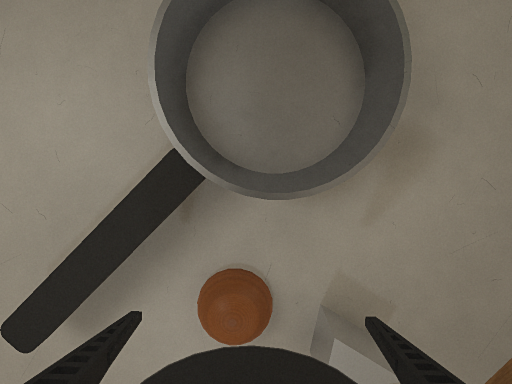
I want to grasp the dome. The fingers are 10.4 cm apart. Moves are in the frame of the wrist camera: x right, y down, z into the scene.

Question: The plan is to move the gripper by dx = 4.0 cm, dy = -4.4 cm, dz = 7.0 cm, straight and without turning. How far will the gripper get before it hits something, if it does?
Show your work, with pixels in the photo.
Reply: Path of the gripper's tip: (253, 318) to (314, 213)
Height above the table: 6.0 cm to -1.4 cm
After 7.6 cm, a finger hits the table at (389, 232).
Answer: About 7.6 cm
